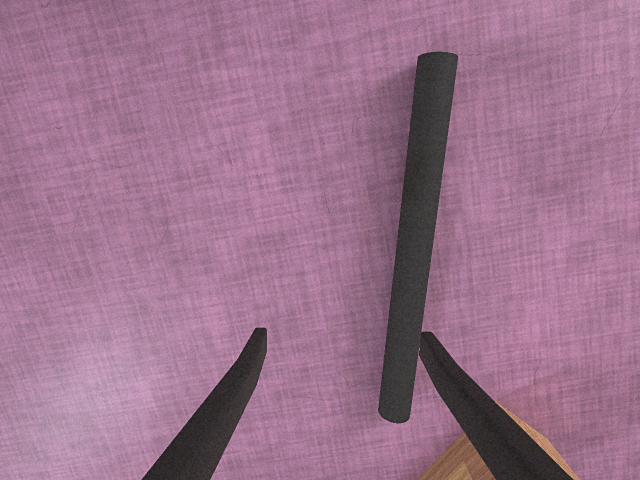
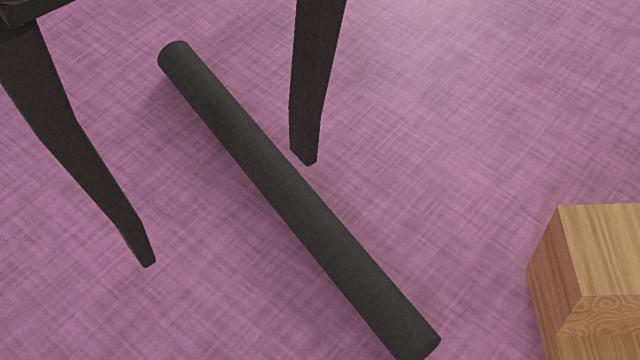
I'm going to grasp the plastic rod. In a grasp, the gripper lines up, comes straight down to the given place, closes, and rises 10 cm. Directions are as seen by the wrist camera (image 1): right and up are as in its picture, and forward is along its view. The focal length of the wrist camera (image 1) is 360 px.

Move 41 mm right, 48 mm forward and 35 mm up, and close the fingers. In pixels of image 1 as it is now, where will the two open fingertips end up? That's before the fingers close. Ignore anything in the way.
(353, 252) and (468, 255)

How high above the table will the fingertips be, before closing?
8 mm

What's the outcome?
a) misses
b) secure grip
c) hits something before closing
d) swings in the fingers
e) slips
b
